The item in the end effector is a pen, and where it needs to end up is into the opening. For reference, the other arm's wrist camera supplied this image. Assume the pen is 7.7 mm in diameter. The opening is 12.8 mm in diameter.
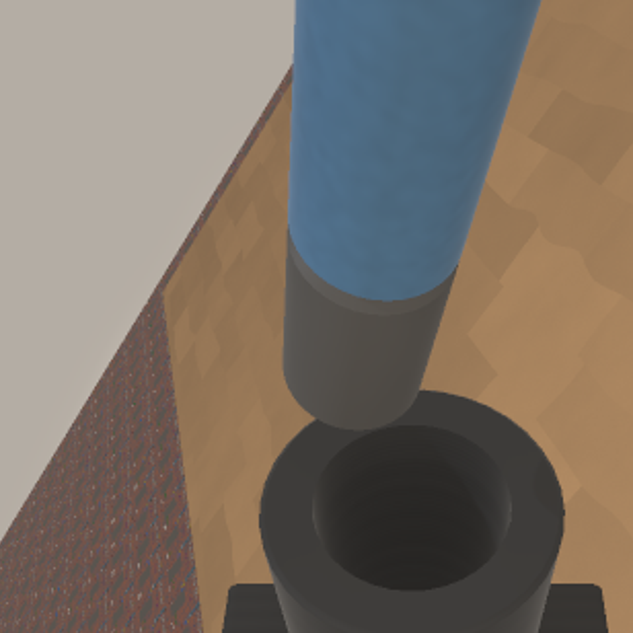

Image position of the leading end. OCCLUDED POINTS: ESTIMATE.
(351, 376)
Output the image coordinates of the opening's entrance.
(411, 503)
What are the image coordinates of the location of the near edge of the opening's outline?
(418, 590)
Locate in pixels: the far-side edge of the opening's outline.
(405, 425)
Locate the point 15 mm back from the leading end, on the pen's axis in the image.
(386, 174)
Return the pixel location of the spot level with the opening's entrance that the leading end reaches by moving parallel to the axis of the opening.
(361, 473)
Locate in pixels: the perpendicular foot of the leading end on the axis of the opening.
(410, 409)
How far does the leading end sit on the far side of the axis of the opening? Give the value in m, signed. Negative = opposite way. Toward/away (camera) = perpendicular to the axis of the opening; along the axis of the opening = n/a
0.0026
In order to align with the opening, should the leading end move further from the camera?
No
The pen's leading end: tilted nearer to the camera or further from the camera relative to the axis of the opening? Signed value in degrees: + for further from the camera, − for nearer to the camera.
11
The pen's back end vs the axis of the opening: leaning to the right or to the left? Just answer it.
Right
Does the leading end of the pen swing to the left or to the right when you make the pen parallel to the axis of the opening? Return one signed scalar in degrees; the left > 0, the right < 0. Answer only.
-9
